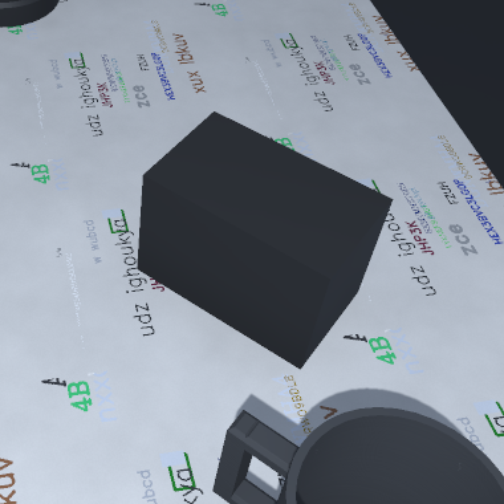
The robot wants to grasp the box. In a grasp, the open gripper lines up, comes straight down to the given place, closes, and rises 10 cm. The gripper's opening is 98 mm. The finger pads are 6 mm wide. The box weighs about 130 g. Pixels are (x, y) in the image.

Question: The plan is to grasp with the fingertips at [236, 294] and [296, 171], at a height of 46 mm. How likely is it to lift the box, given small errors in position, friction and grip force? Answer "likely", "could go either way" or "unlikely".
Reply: likely
